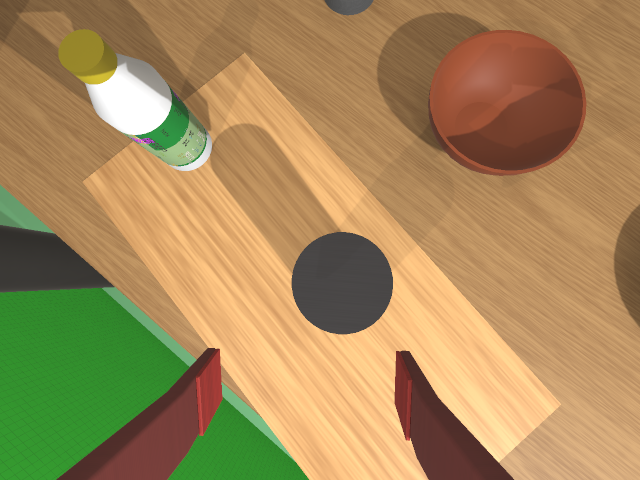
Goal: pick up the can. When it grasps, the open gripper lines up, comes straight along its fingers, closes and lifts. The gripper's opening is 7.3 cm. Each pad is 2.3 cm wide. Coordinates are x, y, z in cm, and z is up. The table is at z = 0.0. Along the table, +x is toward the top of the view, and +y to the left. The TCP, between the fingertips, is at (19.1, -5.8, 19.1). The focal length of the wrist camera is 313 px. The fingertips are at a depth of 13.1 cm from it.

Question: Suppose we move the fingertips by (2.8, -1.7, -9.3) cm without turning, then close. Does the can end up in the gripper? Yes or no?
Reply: Yes

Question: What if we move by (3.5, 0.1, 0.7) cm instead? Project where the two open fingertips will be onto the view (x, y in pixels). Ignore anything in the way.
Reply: (215, 290) and (392, 292)

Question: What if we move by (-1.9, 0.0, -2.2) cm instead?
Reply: (235, 400) and (386, 403)
